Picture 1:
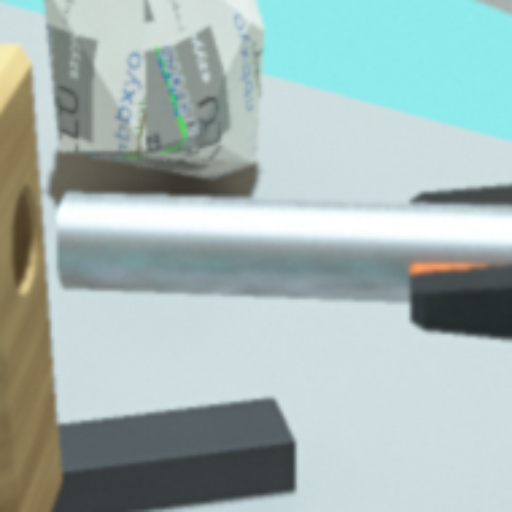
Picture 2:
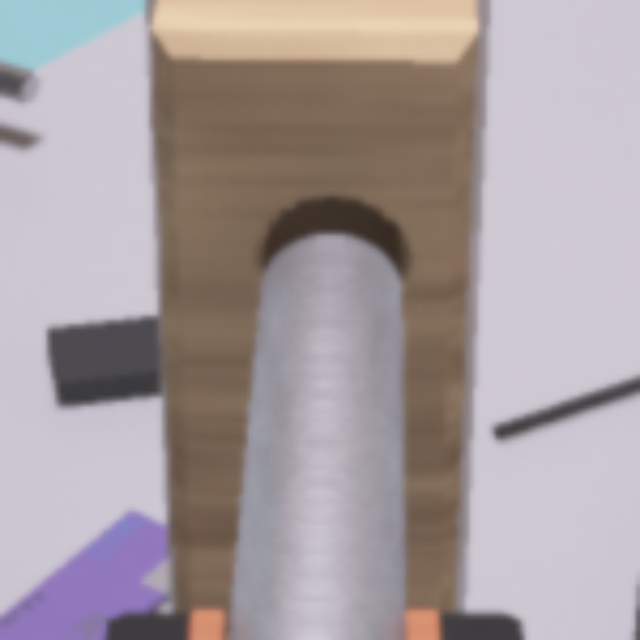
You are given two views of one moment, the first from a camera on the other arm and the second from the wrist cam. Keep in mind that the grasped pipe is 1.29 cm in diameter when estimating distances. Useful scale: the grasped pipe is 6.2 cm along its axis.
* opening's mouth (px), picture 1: (24, 239)
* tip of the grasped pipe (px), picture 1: (66, 241)
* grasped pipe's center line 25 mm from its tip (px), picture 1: (252, 247)
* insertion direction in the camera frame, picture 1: [-0.99, -0.03, 0.16]
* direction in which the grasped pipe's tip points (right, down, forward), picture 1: [-0.99, -0.03, 0.17]
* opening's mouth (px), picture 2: (332, 262)
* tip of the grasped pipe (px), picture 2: (331, 294)
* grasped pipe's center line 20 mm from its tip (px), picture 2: (326, 424)
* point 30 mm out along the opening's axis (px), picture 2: (327, 454)
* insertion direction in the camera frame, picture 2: [0.02, -0.47, 0.88]
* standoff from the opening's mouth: 5.7 mm
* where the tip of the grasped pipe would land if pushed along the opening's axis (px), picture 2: (332, 262)
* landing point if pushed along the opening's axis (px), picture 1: (24, 239)
